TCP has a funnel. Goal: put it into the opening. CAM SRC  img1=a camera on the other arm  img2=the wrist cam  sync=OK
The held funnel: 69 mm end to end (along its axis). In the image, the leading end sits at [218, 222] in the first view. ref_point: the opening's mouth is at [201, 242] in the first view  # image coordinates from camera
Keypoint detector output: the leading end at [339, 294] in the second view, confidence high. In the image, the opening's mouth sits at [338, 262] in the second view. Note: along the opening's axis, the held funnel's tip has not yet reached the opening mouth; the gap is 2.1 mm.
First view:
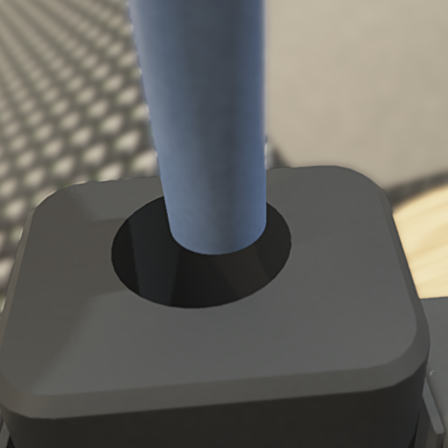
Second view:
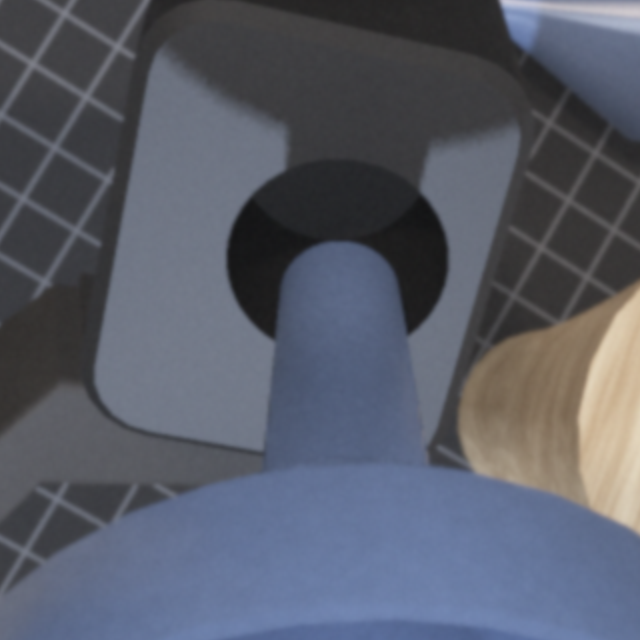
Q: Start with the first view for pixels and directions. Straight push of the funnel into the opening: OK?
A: Yes. It's lined up and straight, so guide it straight in.
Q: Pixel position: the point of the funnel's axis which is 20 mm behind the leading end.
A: [200, 33]
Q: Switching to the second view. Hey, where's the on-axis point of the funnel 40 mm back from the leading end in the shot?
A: [350, 604]
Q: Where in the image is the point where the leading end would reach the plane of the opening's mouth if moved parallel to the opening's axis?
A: [339, 283]
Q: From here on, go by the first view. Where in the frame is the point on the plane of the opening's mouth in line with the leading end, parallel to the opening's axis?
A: [219, 237]
